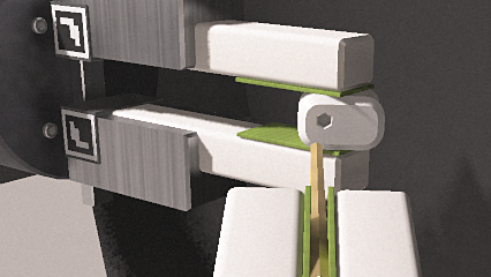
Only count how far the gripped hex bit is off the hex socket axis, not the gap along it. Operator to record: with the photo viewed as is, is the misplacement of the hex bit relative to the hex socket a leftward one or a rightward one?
Leftward
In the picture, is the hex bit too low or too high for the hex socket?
It's too low in the picture.
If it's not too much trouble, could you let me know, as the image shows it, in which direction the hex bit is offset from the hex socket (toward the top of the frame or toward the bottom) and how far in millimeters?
Toward the bottom of the frame, 5 mm
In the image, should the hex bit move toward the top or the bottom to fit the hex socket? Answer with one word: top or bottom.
top
